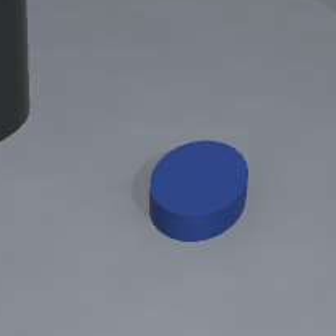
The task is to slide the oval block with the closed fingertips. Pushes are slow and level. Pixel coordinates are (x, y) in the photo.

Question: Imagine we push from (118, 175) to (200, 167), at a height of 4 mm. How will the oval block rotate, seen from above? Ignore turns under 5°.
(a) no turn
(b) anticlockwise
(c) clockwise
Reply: c
